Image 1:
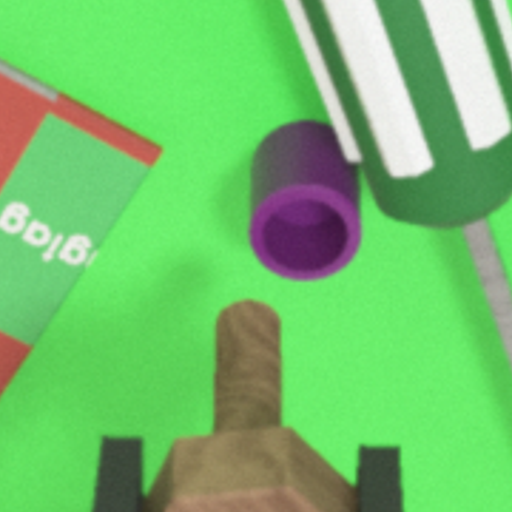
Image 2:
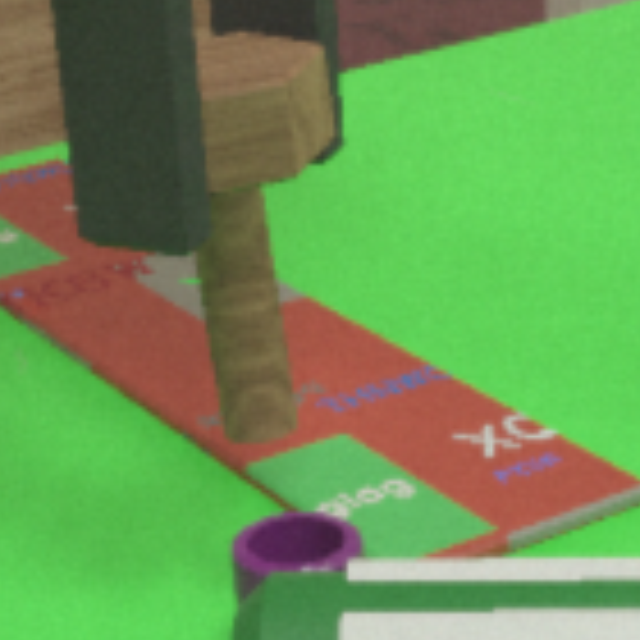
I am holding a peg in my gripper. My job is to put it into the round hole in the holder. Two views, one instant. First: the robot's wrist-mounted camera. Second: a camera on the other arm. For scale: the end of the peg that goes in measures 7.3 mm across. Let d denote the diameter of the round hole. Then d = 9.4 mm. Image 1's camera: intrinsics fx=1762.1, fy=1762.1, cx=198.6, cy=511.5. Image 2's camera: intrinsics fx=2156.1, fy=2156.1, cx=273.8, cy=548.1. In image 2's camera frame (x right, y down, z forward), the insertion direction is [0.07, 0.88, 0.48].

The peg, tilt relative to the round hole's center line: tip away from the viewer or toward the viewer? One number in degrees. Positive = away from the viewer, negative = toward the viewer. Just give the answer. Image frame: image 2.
-1
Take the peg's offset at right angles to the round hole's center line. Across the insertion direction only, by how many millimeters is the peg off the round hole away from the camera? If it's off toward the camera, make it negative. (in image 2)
+8.3 mm
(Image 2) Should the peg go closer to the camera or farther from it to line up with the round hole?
Closer
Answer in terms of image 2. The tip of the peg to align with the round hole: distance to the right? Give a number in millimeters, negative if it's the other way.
2.5
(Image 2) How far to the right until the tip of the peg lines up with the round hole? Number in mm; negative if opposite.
2.5
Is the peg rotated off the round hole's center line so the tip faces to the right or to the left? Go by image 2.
right
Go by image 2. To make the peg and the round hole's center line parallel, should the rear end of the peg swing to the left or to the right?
right
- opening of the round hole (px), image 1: (305,236)
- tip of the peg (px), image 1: (248,325)
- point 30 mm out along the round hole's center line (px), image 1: (305,404)
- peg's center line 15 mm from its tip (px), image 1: (248,418)
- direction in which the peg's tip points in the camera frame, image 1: [0.02, -0.72, 0.70]
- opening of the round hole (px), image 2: (296,540)
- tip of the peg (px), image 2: (261,427)
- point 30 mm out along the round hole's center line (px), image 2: (274,240)
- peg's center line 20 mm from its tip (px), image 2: (229,231)
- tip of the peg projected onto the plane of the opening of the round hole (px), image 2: (266,501)
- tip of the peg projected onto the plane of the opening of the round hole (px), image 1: (250,283)
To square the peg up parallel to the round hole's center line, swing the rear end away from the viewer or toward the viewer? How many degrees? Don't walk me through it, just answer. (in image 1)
4 degrees toward
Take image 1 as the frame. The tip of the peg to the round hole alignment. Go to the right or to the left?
right
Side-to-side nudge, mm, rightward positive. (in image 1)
6.0 mm
